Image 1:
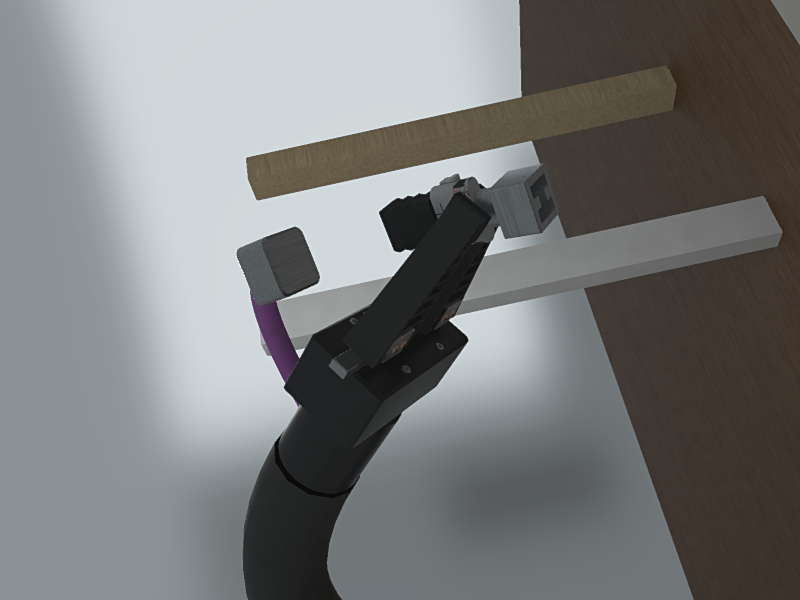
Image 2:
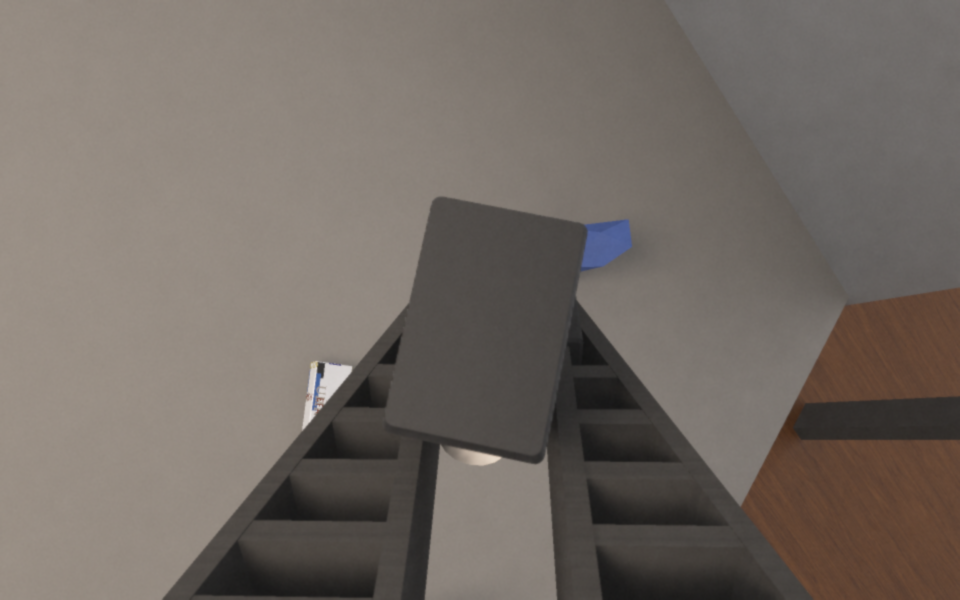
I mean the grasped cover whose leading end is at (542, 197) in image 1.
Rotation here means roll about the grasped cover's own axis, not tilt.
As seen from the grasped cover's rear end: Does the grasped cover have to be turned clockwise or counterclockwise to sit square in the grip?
Counterclockwise
